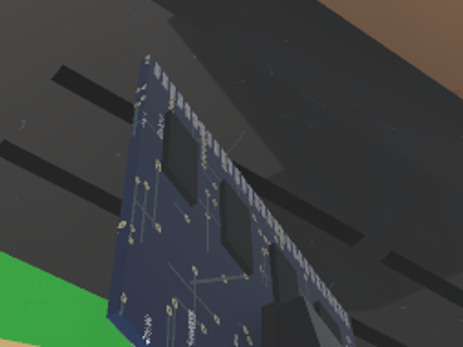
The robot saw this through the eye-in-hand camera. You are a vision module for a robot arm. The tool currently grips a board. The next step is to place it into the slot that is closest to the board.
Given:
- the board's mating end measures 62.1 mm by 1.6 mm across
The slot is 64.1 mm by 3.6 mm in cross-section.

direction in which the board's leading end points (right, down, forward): [-0.09, -0.46, 0.88]
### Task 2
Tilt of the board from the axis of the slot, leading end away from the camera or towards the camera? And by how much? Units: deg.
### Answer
4 degrees away
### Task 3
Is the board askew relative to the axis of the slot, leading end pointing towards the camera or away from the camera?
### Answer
away
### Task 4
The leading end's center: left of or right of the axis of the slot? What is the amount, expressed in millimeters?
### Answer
5.6 mm right
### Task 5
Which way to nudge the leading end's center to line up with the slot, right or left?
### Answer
left
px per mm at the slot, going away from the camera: 4.5
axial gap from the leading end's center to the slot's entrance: 11.8 mm
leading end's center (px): [255, 200]
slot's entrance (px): [220, 163]
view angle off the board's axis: 38 degrees
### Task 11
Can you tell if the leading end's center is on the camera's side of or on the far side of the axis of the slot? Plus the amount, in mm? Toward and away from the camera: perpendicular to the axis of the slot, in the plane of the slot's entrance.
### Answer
1.8 mm to the camera's side
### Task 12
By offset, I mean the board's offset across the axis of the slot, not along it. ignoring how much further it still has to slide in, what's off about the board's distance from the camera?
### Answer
it's too close
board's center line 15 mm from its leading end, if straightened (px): [259, 268]
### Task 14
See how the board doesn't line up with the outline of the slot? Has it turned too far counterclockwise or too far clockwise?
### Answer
clockwise
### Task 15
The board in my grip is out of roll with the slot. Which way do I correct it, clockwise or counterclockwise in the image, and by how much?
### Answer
Counterclockwise, by 22°.
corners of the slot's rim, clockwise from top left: [62, 64], [365, 235], [353, 247], [50, 79]
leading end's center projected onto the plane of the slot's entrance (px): [252, 153]
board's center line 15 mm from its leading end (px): [260, 263]
